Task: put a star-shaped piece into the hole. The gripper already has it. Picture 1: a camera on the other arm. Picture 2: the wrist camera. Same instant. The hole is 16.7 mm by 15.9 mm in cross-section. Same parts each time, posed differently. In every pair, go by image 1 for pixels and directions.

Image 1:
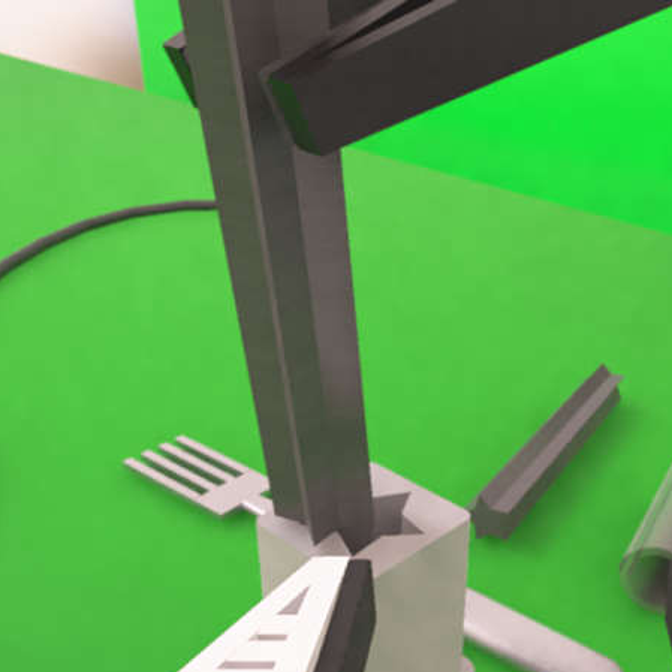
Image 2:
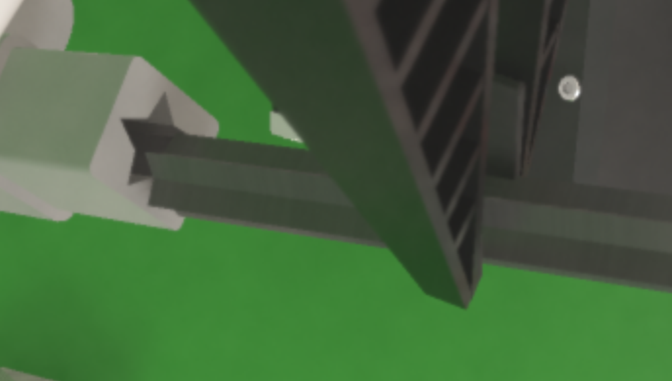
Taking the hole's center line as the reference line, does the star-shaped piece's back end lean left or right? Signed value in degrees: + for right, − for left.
-4

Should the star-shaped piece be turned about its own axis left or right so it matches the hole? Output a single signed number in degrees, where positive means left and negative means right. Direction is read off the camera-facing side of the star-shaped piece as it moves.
-4

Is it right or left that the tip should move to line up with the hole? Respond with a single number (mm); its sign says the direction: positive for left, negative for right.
-5
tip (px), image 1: [329, 509]
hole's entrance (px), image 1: [365, 517]

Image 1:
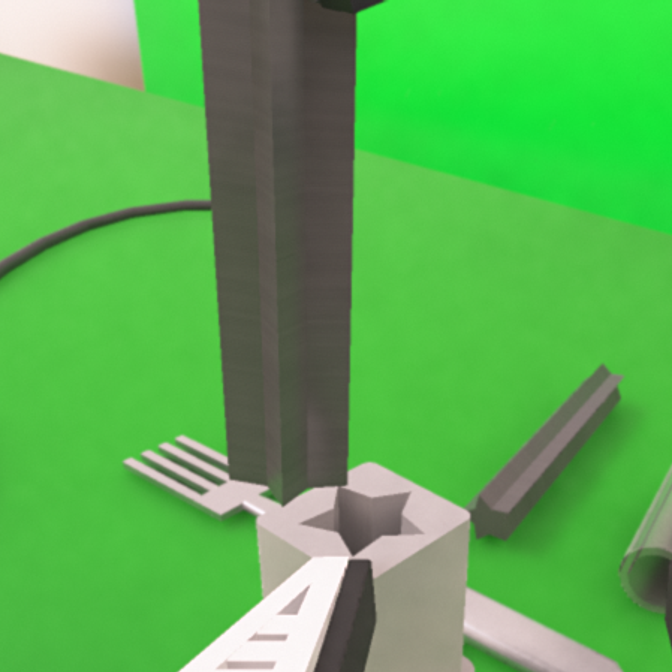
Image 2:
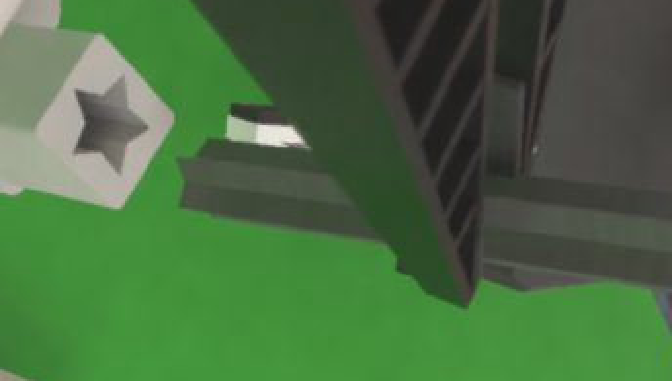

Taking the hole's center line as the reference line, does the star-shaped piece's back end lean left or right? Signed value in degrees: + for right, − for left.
2

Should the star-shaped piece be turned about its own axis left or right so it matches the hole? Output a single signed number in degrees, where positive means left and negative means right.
7

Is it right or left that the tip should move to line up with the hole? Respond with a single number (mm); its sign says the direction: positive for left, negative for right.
-9
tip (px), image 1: [291, 472]
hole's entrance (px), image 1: [365, 517]

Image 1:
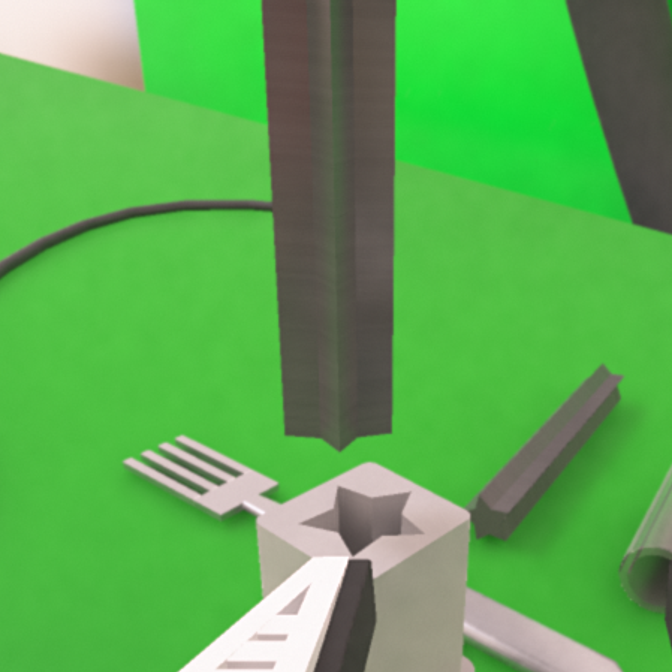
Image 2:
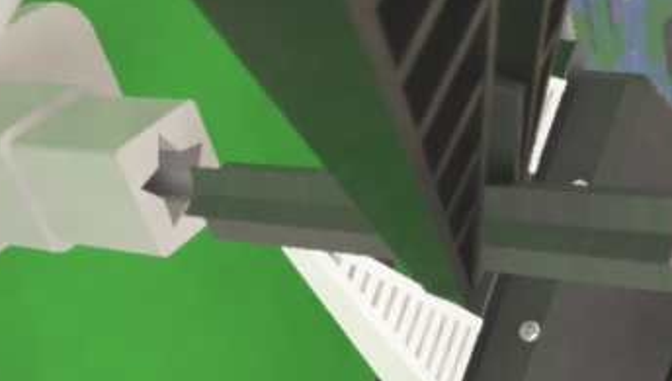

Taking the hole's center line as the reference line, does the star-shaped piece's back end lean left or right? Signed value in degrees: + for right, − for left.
0

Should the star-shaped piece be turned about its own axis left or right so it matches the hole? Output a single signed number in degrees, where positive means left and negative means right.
13

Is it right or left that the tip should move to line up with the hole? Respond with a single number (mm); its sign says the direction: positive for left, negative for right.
-3
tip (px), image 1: [338, 427]
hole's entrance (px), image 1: [365, 517]

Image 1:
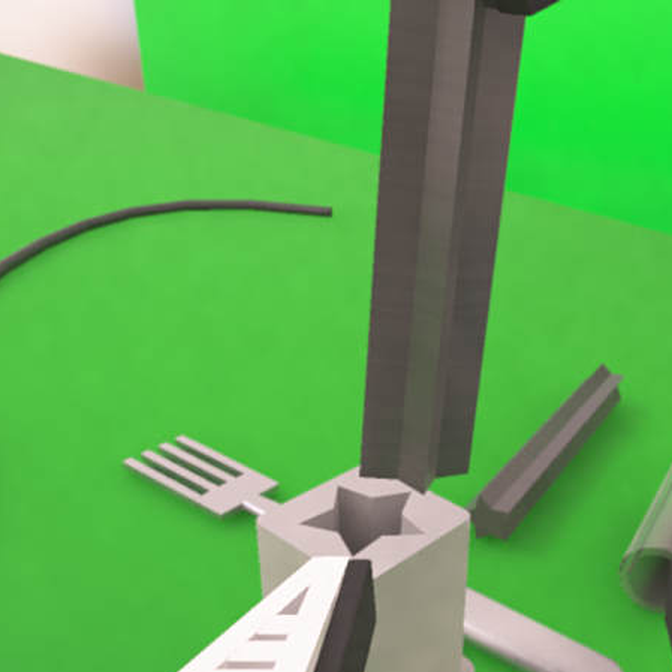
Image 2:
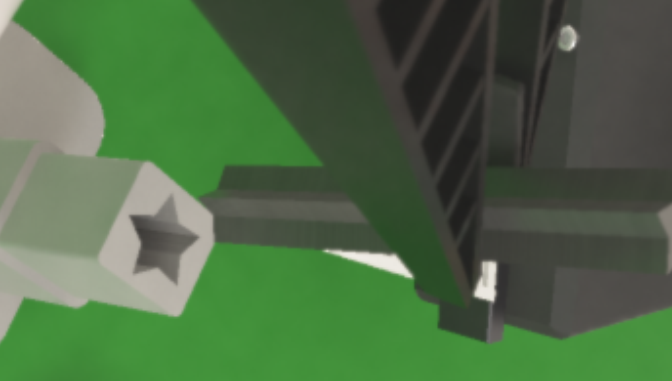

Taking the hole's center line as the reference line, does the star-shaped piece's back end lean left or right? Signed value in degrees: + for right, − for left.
4

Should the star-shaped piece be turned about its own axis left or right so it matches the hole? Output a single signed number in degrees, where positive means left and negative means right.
20

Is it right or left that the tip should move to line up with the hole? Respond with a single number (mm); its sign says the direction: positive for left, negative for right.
6
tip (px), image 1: [411, 467]
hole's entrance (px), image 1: [365, 517]
